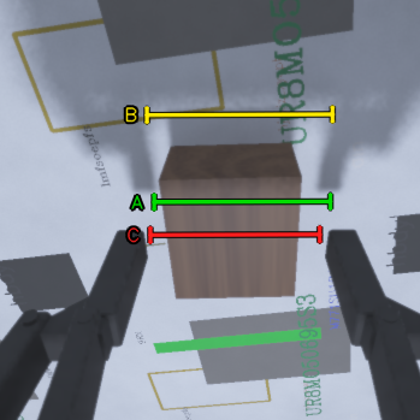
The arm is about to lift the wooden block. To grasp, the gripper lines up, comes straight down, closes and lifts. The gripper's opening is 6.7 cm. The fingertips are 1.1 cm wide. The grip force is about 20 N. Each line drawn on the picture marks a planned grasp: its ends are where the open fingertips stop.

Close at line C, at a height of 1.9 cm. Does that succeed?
Yes
